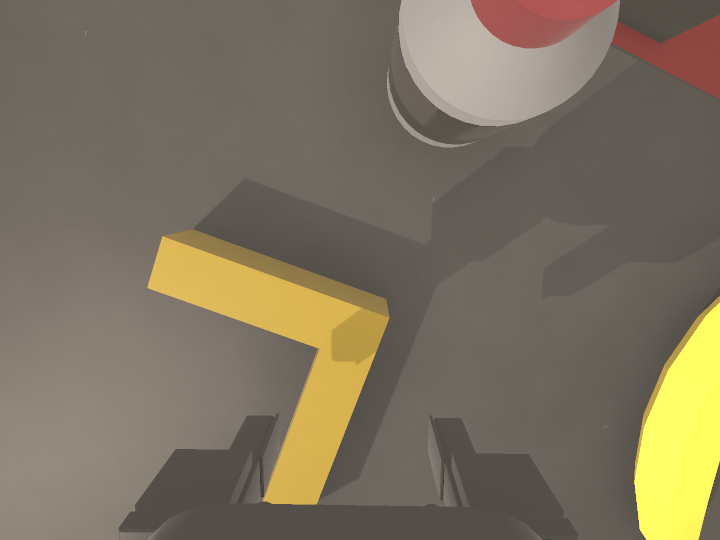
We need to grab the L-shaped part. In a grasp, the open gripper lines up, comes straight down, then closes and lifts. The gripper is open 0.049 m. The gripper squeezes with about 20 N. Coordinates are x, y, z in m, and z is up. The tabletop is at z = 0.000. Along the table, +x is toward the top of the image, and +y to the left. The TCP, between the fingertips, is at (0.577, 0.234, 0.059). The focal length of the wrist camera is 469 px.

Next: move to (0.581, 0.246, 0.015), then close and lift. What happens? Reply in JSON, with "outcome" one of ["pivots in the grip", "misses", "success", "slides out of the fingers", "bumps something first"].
{"outcome": "success"}

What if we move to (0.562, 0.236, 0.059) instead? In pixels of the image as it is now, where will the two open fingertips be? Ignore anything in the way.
(274, 473) and (420, 475)

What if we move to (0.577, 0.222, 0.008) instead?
(328, 371) and (440, 372)
